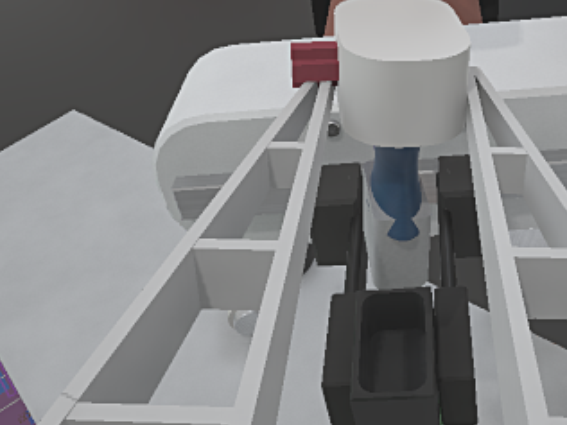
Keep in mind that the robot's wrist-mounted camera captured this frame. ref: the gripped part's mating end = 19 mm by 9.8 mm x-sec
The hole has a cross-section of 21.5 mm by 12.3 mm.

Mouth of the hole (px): (392, 339)
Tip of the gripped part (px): (393, 255)
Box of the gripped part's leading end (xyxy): [363, 225, 427, 290]
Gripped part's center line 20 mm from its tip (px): (396, 163)
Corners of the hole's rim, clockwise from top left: (362, 294), (424, 290), (427, 390), (357, 393)
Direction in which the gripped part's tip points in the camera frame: [-0.01, 0.88, 0.47]
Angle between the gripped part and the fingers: 90 degrees
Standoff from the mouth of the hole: 13 mm
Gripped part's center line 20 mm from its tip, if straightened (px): (381, 177)
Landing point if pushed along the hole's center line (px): (400, 299)

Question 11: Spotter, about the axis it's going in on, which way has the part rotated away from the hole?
Counterclockwise

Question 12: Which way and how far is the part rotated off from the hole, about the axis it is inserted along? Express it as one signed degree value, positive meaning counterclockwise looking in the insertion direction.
+9°

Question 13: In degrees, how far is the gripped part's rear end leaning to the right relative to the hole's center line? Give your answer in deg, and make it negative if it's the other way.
+8

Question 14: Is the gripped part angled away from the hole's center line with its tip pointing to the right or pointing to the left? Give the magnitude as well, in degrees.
8 degrees left

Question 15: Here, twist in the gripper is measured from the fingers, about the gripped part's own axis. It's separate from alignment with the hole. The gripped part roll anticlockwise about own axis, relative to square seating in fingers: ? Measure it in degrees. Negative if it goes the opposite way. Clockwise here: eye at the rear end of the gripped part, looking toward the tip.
+9

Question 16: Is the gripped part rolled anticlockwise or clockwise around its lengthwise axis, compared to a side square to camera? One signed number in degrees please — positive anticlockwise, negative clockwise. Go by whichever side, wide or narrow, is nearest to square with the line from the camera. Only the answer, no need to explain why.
+9

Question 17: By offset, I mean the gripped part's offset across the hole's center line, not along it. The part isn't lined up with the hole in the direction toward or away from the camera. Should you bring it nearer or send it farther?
Nearer

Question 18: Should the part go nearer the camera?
Yes

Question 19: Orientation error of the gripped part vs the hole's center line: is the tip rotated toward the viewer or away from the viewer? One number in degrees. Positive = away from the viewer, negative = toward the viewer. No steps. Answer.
-10

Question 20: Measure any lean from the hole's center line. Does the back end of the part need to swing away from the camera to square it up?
No
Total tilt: 13 degrees
